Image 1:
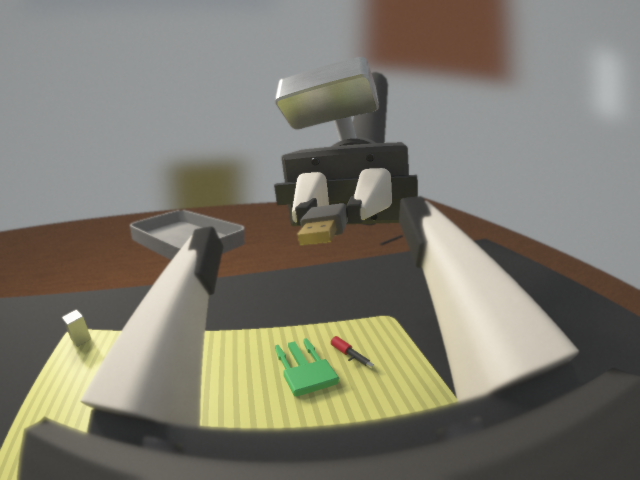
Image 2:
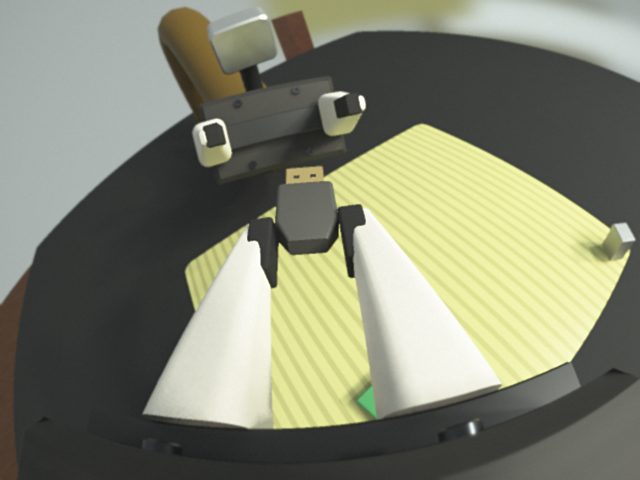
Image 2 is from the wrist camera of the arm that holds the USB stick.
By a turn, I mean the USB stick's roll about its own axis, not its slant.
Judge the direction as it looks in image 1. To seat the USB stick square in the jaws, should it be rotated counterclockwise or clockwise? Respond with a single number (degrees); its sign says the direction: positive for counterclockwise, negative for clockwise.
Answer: -5
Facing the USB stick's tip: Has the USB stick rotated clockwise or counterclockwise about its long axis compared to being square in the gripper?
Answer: Counterclockwise
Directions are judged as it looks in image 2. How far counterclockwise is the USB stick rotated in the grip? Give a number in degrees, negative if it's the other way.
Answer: -5
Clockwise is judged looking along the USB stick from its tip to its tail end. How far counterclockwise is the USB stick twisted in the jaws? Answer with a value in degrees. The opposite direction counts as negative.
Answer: 5
